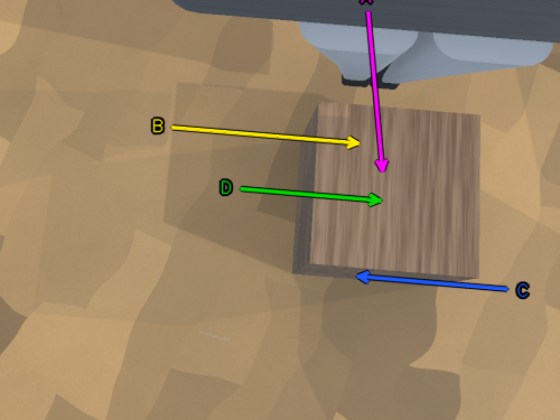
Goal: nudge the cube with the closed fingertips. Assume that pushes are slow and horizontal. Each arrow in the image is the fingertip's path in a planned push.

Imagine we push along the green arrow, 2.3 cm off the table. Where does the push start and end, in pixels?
From (241, 188) to (379, 200)

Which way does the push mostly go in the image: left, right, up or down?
right

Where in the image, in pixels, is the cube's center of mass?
(378, 200)

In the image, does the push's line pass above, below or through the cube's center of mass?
Through it

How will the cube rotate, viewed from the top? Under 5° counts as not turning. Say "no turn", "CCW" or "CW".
no turn
